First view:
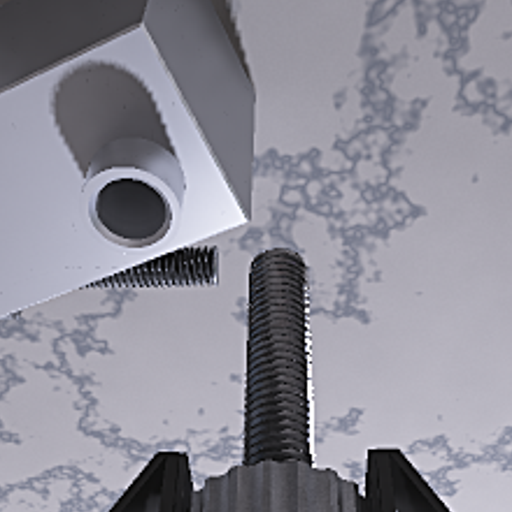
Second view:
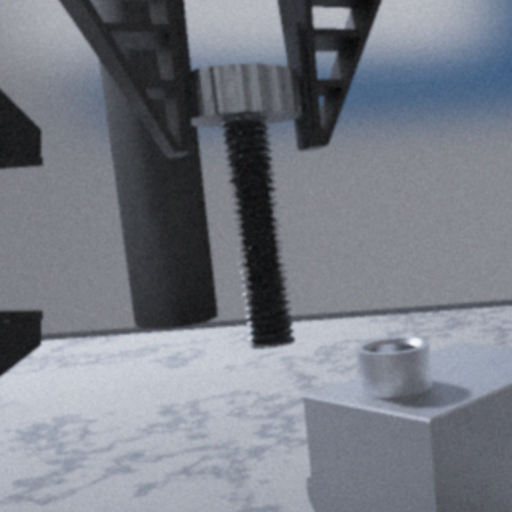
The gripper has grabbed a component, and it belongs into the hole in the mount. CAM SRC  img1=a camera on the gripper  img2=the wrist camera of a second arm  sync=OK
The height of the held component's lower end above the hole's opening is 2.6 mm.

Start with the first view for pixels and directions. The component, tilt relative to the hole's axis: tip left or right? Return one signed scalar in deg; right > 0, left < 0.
-1
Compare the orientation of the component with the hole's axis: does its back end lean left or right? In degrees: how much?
right, 1°
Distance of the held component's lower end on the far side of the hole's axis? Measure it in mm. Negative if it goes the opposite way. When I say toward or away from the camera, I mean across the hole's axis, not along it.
7
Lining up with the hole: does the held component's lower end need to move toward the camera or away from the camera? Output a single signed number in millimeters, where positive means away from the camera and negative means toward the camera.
-7
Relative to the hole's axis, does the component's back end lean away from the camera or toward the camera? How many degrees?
away, 5°
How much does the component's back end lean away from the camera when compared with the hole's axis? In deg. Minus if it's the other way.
5
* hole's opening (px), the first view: (130, 213)
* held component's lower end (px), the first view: (278, 269)
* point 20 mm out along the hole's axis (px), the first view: (116, 275)
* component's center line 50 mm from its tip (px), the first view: (278, 473)
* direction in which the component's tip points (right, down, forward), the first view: [0.00, -0.78, 0.63]
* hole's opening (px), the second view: (392, 345)
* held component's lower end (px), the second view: (273, 345)
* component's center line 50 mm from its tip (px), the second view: (248, 150)
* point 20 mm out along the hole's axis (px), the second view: (386, 270)
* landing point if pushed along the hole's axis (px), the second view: (274, 355)
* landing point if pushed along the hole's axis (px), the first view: (278, 261)
